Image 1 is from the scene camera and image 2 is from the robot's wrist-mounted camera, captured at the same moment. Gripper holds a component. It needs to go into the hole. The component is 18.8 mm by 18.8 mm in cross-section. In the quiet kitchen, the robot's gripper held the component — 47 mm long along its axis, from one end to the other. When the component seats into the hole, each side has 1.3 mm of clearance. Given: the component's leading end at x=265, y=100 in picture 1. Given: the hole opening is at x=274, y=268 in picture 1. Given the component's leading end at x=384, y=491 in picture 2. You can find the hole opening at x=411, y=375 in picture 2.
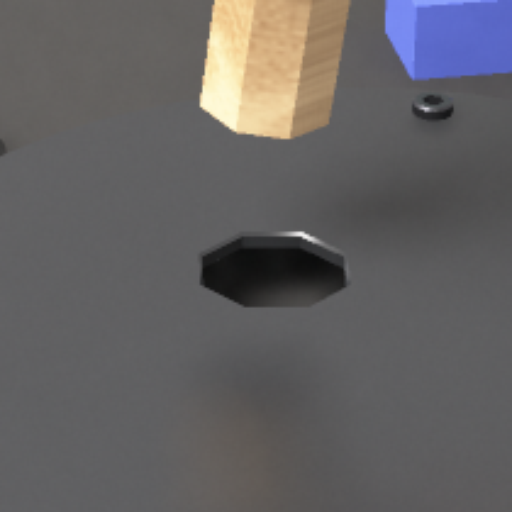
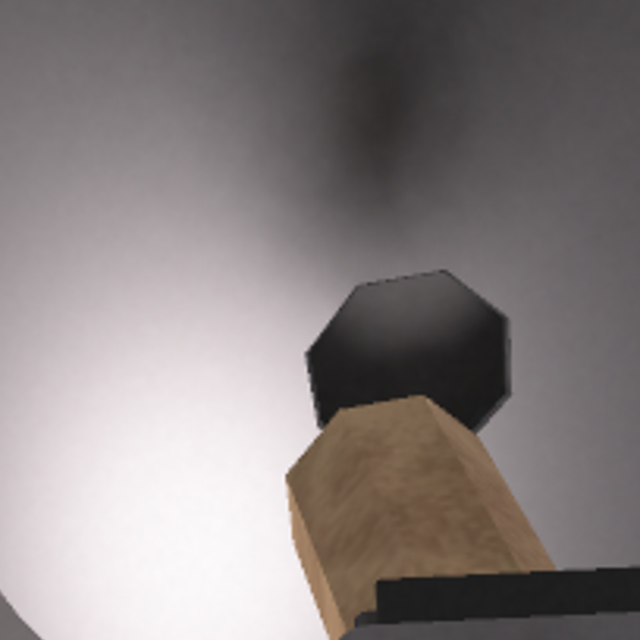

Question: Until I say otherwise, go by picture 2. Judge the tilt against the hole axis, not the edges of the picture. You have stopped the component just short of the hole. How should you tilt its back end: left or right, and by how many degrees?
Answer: Left, 8.4°
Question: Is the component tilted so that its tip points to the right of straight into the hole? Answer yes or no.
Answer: no
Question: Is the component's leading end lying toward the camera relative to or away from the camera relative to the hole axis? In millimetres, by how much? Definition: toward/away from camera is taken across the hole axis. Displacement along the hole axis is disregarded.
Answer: Toward, 4 mm
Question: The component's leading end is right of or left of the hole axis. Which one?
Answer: Left
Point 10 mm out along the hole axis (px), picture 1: x=275, y=209
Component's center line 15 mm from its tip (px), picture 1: x=279, y=10
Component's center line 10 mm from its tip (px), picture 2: x=414, y=554
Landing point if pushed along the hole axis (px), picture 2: x=355, y=355
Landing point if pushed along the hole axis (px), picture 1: x=262, y=247
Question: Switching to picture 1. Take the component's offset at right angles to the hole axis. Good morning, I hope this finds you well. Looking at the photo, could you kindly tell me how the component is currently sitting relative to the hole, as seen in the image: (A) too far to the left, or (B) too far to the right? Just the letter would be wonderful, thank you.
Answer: A
